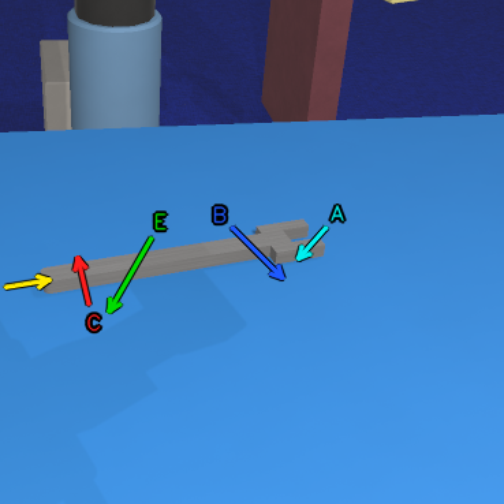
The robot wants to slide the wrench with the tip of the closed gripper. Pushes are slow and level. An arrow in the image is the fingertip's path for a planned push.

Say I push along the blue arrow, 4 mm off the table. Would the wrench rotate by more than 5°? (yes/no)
yes
